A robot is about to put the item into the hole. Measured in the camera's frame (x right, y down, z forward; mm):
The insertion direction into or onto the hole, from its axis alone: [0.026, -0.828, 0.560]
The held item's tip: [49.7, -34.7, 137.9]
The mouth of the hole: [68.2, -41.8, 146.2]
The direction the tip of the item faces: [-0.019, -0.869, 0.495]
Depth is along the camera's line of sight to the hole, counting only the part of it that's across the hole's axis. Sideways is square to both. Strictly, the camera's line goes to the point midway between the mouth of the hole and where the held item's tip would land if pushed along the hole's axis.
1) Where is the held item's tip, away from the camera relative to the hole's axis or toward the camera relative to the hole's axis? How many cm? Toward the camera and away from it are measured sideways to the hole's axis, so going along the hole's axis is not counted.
Toward, 1.16 cm
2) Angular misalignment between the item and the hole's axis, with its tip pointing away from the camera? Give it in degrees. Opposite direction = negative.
-5.1
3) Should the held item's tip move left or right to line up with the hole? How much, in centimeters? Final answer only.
Right, 1.43 cm
